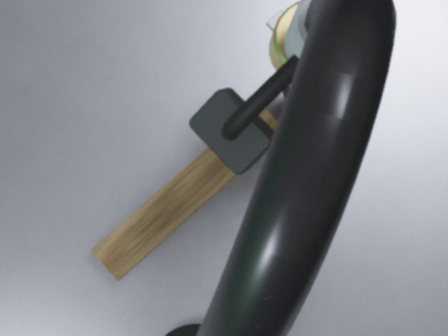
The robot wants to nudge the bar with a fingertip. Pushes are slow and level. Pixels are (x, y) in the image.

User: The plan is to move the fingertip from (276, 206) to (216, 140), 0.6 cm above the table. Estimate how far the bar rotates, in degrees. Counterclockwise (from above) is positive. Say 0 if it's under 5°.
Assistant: 23
